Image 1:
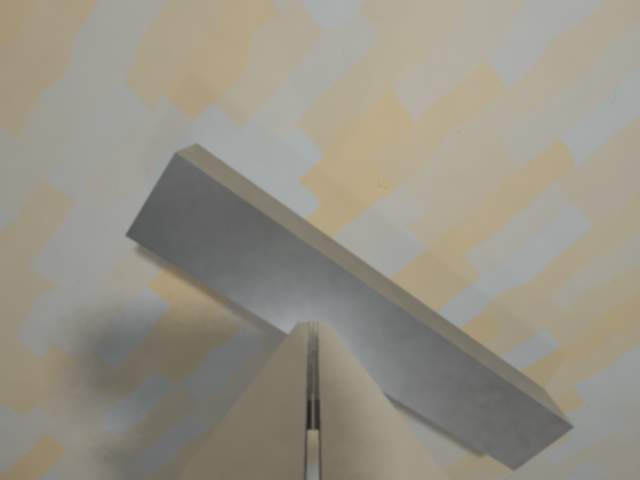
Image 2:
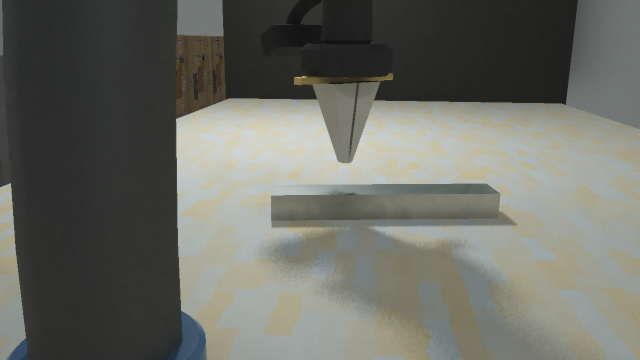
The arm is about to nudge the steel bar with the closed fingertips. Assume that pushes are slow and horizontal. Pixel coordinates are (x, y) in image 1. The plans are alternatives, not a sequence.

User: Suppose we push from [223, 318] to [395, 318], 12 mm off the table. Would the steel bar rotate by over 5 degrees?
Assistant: Yes.

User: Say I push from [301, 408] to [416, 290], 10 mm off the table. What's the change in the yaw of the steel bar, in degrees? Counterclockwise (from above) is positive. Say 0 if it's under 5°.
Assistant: 26

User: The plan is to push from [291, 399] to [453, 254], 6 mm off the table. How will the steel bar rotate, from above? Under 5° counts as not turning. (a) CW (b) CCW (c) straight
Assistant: b

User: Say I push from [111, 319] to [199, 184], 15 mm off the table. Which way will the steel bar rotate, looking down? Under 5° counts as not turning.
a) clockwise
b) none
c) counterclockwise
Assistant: a

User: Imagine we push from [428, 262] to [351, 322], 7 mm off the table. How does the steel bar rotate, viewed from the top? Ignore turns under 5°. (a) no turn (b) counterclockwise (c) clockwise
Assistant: b

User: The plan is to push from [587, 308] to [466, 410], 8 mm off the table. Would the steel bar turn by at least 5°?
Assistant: Yes.

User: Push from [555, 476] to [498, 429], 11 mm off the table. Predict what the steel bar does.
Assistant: It slides along with almost no turn.

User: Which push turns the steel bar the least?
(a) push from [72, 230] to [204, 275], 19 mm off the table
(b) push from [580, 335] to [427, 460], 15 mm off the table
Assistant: (a)

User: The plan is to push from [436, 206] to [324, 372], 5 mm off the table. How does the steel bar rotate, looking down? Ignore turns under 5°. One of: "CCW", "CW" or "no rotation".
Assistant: CCW

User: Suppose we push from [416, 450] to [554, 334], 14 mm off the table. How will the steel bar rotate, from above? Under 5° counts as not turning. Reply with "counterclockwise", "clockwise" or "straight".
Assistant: counterclockwise
